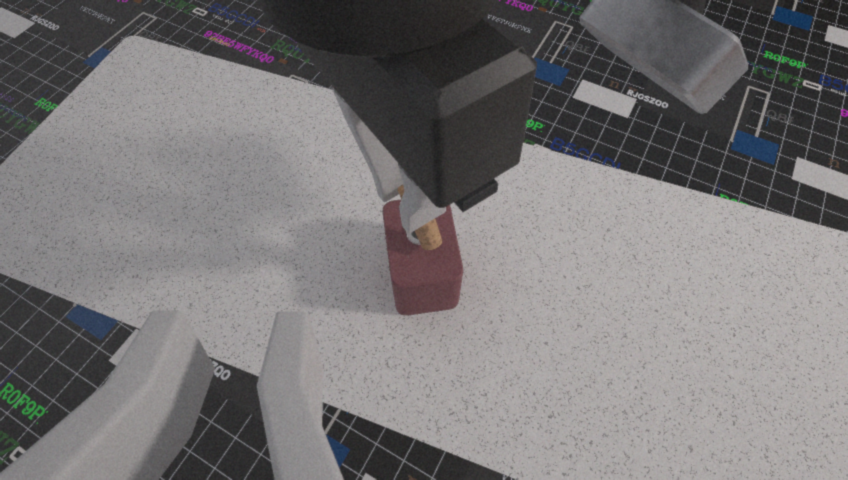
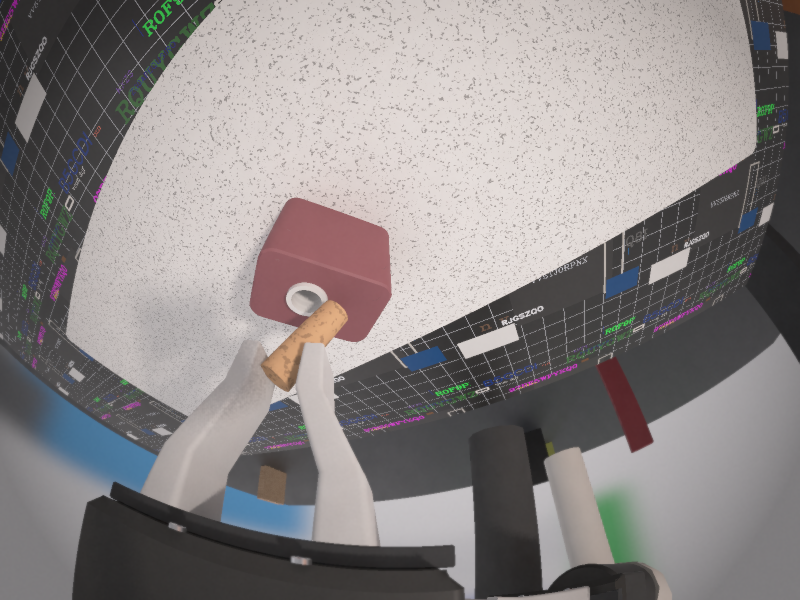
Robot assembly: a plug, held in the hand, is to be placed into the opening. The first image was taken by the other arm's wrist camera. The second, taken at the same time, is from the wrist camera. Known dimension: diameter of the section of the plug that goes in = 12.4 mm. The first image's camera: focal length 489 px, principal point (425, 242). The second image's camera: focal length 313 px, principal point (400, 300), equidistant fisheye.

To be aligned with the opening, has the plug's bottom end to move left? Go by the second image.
Yes
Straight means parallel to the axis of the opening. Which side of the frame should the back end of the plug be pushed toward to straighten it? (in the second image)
Right
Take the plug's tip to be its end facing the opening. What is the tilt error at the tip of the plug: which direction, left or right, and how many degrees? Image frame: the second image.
Right, 30°
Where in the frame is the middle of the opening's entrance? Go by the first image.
(421, 229)
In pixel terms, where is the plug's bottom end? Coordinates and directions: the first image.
(431, 243)
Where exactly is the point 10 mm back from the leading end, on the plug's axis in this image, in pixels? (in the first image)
(426, 228)
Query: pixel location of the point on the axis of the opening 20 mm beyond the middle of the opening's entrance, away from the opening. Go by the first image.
(420, 210)
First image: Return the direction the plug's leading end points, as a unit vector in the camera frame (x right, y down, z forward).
[0.30, 0.79, 0.54]
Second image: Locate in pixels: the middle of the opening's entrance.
(306, 301)
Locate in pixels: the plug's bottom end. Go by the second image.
(335, 311)
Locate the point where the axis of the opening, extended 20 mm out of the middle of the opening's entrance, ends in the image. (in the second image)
(298, 341)
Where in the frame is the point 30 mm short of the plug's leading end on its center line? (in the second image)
(285, 366)
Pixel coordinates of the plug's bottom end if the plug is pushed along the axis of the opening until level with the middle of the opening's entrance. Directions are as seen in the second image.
(336, 303)
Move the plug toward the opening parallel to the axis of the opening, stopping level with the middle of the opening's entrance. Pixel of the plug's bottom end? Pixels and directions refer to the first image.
(431, 247)
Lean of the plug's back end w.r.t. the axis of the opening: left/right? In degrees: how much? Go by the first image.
Left, 17 deg
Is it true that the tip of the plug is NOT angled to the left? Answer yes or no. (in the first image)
yes
